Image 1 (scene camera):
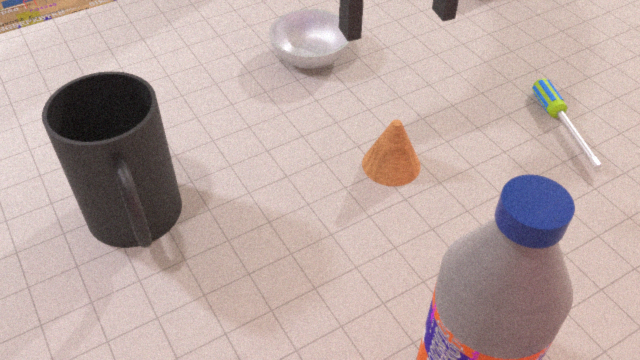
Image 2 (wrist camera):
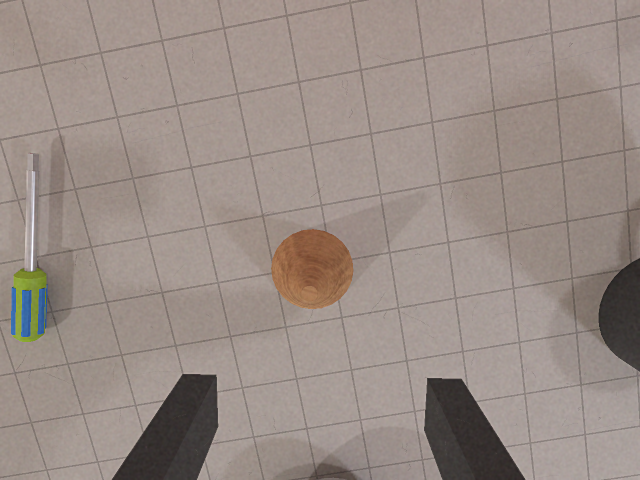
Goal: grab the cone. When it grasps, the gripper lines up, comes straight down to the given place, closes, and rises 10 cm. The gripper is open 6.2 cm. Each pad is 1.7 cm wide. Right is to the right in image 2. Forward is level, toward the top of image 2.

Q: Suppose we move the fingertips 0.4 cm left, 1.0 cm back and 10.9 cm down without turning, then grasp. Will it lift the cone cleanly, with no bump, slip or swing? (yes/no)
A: no
